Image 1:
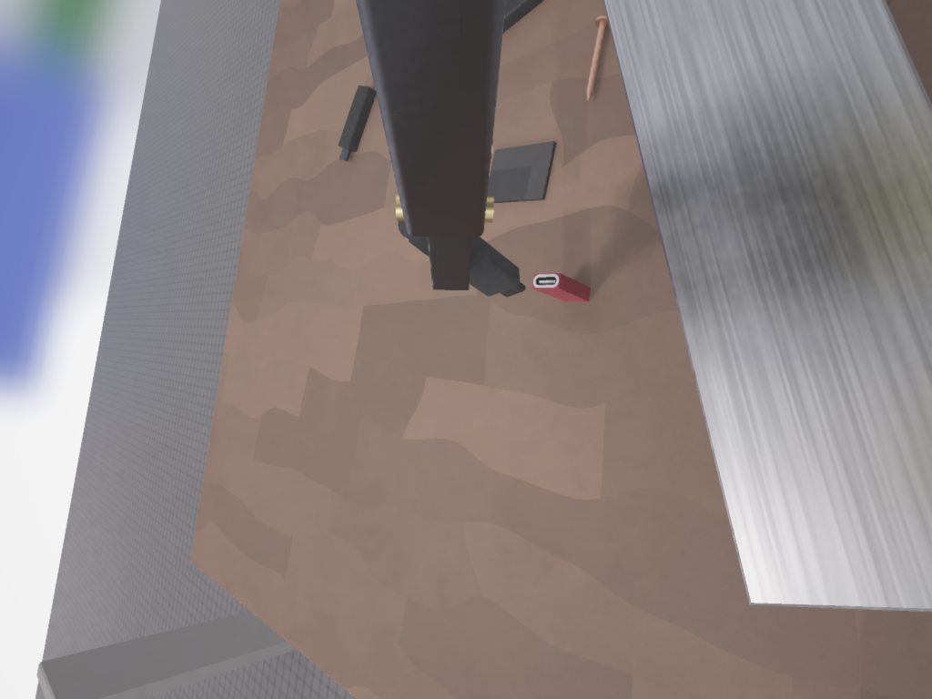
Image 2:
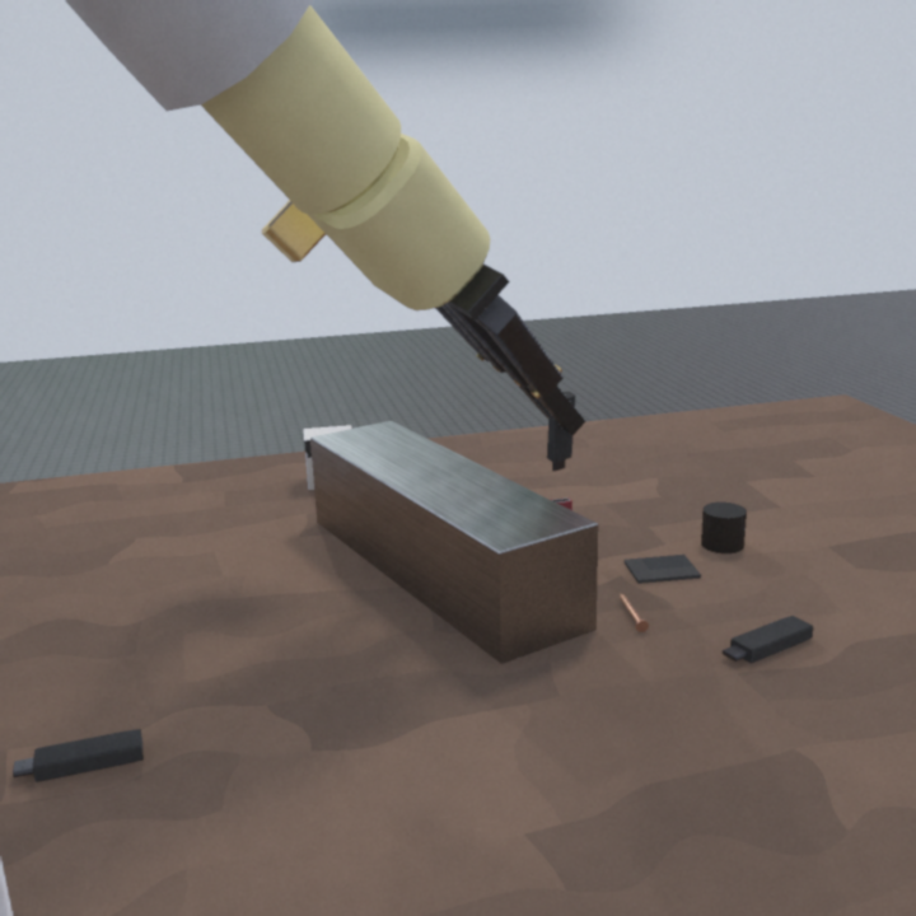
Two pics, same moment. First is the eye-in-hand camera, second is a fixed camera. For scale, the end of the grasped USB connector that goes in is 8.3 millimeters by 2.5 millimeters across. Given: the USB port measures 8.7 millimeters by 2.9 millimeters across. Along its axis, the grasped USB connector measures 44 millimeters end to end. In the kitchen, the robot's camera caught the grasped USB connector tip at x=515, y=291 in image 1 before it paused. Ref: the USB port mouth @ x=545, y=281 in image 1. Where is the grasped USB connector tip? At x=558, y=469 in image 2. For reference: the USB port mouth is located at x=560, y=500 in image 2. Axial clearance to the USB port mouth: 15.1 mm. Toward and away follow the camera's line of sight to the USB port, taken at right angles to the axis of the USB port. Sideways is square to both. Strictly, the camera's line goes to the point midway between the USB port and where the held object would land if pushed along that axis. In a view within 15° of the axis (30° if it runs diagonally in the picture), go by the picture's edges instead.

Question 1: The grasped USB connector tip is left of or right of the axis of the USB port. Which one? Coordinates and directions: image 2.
Left
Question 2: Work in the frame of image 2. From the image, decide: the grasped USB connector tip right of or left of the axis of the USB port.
Left
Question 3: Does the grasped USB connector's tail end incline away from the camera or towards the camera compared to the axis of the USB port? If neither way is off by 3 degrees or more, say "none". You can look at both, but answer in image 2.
Towards
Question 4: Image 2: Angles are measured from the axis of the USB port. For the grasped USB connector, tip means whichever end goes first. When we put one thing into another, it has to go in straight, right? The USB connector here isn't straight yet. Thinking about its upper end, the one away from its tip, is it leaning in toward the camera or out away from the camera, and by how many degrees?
In toward the camera, 10.3 degrees.
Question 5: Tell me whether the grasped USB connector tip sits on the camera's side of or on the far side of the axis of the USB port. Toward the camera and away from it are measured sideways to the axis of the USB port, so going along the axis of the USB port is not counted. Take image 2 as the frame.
Far side
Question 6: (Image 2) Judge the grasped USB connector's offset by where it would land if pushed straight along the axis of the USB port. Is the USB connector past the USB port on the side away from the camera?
Yes
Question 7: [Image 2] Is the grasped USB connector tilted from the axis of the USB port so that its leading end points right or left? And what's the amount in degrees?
2.7 degrees left
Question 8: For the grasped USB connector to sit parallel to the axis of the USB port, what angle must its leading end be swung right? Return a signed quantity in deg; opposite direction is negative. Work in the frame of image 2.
2.7
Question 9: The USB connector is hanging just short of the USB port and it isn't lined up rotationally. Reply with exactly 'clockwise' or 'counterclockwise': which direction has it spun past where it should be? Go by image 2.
counterclockwise
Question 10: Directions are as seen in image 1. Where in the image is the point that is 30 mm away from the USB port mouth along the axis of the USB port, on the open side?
x=492, y=257
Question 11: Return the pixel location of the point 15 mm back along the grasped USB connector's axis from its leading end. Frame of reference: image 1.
x=488, y=271
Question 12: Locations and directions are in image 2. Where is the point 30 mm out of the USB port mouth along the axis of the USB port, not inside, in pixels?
x=561, y=447
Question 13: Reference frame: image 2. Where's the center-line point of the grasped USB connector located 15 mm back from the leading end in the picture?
x=560, y=444
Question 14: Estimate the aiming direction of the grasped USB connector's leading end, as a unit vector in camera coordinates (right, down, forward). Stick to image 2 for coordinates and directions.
[0.00, 0.87, 0.50]
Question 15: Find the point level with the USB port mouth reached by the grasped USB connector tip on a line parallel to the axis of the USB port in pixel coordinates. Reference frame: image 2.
x=558, y=495
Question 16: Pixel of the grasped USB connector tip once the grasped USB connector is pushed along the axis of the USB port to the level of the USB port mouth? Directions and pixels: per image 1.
x=540, y=301
